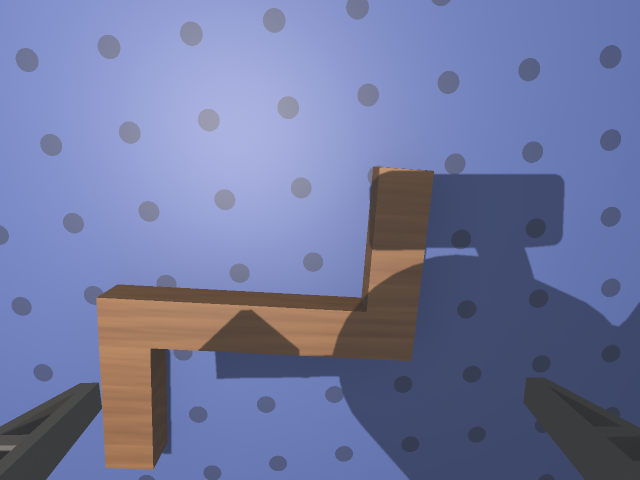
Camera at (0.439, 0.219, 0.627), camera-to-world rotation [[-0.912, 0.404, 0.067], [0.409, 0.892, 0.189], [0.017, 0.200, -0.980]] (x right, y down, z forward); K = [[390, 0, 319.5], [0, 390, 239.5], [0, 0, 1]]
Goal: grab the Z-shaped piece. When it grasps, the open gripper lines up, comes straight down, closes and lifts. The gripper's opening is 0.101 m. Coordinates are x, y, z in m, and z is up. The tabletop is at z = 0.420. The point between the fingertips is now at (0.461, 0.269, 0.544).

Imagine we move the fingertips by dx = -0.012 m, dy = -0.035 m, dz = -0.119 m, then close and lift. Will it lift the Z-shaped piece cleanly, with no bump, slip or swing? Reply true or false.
false

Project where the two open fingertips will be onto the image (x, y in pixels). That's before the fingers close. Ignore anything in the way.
(209, 195) and (403, 194)
